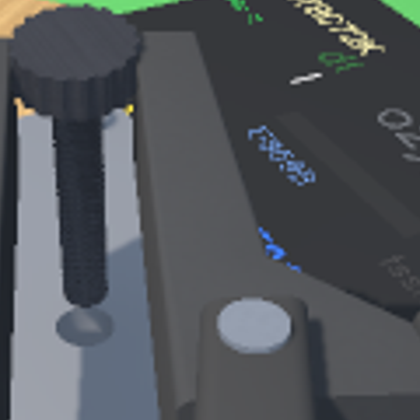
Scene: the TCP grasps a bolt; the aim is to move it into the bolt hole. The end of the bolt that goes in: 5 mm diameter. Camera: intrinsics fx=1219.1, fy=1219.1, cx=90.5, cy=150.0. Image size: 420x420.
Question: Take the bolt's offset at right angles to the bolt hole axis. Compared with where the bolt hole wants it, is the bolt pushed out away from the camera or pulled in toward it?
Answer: Pushed out
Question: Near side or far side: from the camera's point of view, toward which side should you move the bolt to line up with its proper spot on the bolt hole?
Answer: Near side
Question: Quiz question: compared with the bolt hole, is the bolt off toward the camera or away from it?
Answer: Away from it
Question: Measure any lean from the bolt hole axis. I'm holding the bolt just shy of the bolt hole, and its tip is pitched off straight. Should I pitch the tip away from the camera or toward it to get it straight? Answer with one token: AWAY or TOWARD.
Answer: TOWARD
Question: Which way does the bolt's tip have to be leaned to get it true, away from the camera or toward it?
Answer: Toward
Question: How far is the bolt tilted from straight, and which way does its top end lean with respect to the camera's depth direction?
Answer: 7.0 degrees, top end toward the camera
